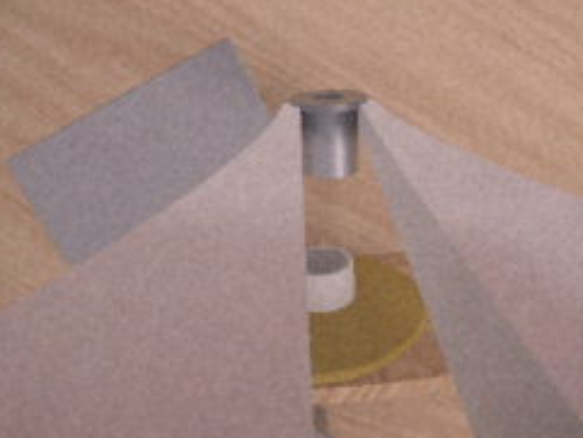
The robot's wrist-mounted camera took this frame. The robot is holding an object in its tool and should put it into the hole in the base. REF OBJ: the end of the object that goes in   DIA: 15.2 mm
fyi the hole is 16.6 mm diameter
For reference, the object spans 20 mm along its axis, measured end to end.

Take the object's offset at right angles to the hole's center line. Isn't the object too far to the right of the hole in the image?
Yes
